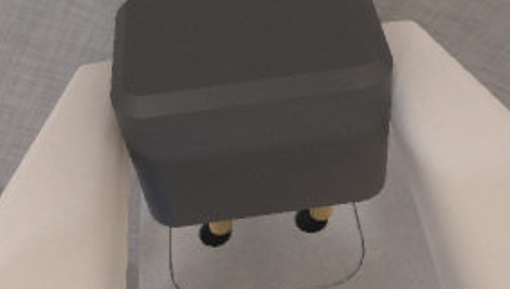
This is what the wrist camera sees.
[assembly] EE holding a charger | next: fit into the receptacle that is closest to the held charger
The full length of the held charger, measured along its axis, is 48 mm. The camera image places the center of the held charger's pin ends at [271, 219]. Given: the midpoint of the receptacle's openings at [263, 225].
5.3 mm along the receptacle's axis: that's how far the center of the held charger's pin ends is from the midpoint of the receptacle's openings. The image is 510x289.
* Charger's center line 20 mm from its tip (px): [262, 151]
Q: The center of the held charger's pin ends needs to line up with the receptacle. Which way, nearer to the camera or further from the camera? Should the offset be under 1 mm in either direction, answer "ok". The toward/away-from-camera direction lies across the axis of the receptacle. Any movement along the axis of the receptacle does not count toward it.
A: Further
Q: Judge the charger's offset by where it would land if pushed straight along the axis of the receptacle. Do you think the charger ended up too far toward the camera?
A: Yes
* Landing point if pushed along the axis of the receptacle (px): [273, 234]
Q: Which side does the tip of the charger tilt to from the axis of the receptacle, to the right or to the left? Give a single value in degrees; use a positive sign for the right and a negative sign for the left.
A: 0.0
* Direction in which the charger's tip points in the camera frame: [0.09, 0.70, 0.71]
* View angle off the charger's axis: 33.7°
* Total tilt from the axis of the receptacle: 0.1°
